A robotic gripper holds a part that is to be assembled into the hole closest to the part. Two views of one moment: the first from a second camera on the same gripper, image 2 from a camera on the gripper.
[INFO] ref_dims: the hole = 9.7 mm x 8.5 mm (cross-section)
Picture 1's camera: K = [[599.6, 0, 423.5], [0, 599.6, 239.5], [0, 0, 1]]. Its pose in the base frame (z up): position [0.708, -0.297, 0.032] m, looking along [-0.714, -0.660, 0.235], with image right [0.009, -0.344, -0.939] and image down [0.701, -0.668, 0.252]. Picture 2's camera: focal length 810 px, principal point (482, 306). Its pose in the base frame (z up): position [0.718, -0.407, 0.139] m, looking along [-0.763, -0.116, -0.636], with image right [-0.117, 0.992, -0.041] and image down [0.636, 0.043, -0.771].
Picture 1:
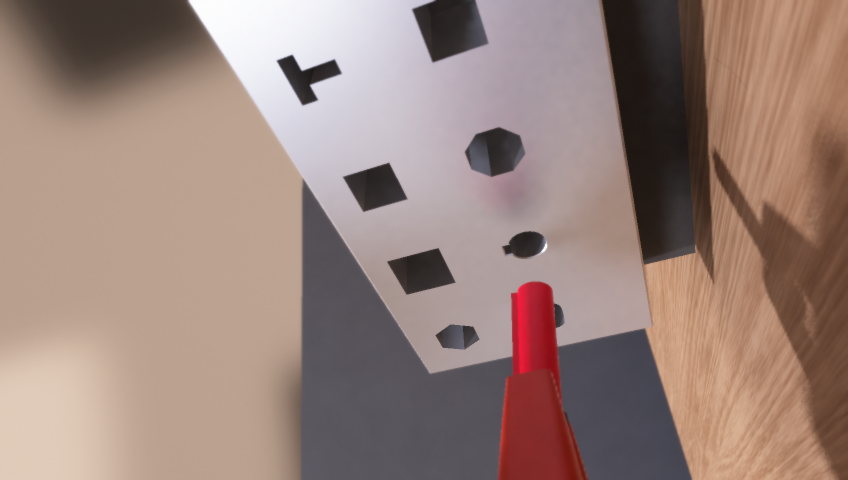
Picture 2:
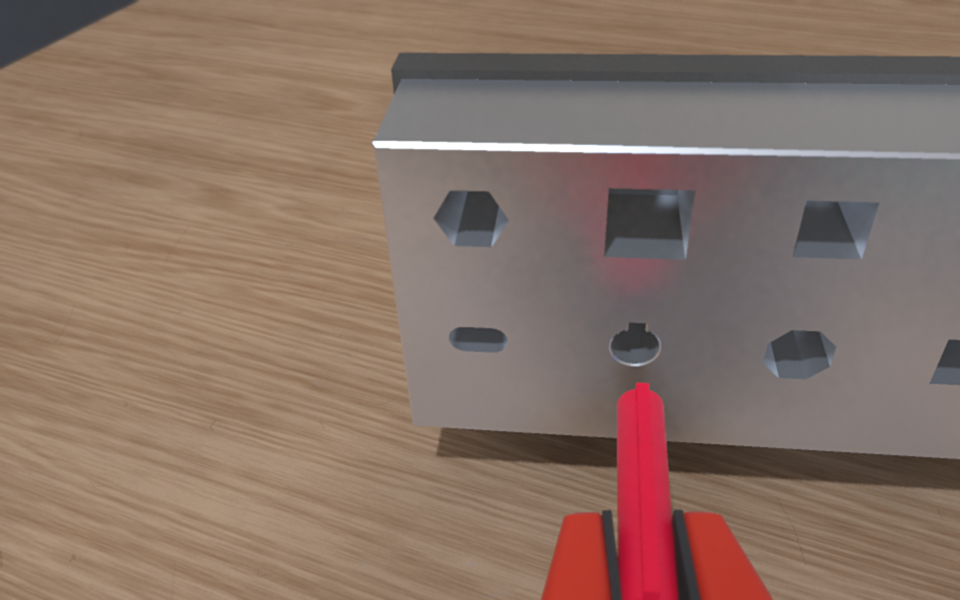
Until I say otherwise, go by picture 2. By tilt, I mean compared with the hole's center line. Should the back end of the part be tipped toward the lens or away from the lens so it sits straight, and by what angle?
Away from the lens, 6°
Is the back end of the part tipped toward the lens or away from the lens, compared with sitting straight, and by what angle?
Toward the lens, 6°
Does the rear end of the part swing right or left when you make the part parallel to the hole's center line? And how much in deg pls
0°
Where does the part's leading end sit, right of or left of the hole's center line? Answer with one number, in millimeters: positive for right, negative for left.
0.4
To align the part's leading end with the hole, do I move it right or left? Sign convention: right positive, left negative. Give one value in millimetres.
-0.4
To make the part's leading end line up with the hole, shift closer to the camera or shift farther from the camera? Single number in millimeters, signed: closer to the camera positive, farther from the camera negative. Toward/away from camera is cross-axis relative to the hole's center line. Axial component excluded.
-0.1
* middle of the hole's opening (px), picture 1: (527, 245)
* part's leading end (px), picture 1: (534, 292)
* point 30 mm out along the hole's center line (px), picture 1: (547, 355)
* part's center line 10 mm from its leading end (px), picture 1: (537, 331)
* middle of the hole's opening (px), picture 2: (635, 347)
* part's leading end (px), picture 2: (640, 406)
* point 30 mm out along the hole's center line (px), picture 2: (640, 484)
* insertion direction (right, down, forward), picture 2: [0.12, -0.64, 0.76]
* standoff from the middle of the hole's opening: 14.4 mm
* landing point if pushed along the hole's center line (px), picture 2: (637, 346)
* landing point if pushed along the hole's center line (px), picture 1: (526, 244)
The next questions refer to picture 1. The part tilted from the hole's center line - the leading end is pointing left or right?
right
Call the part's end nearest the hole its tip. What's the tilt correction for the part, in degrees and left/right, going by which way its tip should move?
6° left
